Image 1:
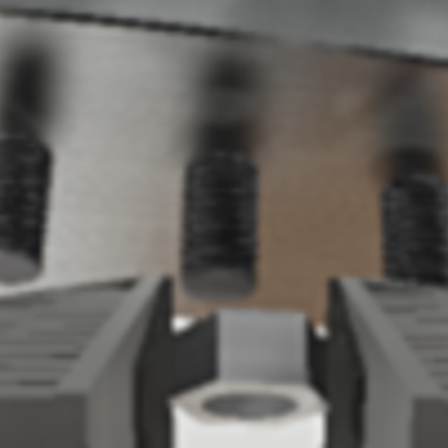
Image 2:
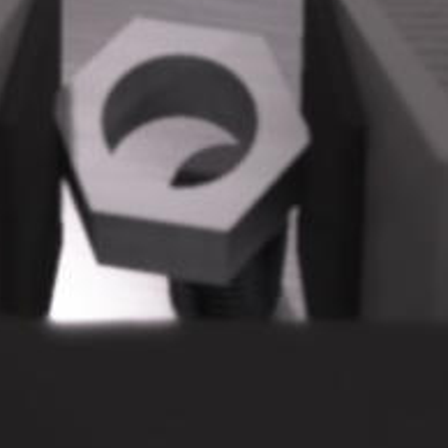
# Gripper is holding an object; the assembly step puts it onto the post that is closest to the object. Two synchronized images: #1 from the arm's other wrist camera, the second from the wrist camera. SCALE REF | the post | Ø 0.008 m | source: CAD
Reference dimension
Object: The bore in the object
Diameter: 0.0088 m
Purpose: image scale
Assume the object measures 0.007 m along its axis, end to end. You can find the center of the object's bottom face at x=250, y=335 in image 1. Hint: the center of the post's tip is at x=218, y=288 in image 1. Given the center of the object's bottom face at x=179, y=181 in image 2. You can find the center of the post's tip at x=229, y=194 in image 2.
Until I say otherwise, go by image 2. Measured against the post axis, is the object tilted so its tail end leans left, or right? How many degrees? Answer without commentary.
Left, 0.3°
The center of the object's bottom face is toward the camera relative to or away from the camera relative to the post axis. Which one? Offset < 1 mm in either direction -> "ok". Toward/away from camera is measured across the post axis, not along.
Toward
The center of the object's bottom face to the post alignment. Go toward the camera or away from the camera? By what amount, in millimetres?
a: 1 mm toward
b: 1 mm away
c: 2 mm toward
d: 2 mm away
d
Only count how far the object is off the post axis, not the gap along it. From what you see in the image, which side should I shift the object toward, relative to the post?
The right
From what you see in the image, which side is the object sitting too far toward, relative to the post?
The left
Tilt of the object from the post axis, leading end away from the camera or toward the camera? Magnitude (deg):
Away, 0.4°
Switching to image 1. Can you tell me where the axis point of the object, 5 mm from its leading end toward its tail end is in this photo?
x=250, y=387
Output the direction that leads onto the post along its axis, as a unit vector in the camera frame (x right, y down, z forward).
[0.01, -0.93, 0.38]
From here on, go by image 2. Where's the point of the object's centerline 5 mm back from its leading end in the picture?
x=179, y=136
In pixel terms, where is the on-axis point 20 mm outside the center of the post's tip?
x=240, y=4
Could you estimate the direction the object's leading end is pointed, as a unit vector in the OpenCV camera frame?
[-0.01, 0.58, 0.81]
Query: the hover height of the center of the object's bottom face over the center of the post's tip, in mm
6 mm
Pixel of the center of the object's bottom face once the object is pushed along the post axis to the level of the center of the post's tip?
x=179, y=227
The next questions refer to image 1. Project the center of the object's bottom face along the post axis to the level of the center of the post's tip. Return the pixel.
x=251, y=278
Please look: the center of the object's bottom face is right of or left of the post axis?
Right
